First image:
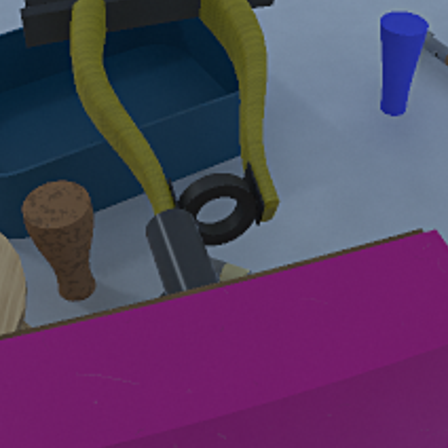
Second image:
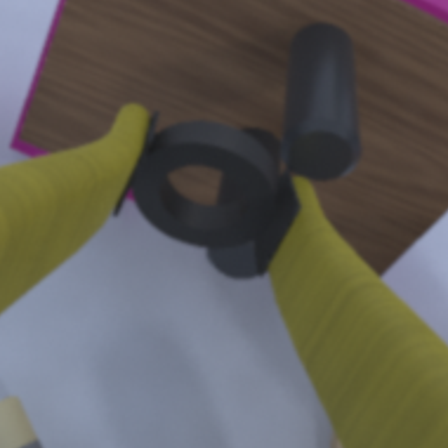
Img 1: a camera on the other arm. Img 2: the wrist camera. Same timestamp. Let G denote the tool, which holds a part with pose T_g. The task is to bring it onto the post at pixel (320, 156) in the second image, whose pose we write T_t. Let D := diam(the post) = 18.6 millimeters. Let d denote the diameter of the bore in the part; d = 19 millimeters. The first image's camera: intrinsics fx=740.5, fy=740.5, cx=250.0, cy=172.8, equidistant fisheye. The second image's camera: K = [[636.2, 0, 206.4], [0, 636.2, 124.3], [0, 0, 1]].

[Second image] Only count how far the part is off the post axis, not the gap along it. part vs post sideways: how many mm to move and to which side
24 mm, right
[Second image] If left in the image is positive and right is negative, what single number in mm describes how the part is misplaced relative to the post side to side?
+24 mm
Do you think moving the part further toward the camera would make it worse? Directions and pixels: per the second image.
No
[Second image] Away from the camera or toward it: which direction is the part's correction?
Toward the camera.
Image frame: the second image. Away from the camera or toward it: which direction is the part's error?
Away from the camera.
